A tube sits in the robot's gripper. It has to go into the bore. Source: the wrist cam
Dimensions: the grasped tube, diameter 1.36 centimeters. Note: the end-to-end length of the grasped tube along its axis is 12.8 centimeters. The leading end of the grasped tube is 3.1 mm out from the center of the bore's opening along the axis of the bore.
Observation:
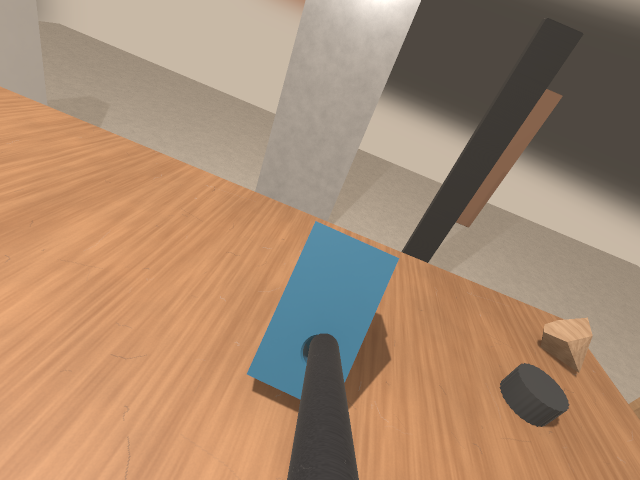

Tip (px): (324,348)
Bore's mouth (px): (319,353)
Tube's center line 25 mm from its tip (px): (323,367)
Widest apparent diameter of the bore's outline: 34 px
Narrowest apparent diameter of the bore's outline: 33 px
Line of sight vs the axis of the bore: 17 degrees
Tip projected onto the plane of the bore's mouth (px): (324,346)
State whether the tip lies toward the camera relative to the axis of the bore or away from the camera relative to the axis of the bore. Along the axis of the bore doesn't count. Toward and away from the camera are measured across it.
Toward
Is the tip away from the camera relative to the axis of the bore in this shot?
No
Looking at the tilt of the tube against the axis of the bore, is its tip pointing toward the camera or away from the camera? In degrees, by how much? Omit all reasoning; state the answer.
0 degrees
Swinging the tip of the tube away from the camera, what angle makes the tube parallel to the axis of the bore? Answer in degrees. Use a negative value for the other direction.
0
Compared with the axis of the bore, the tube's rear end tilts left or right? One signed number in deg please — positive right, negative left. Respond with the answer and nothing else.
0
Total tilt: 0 degrees
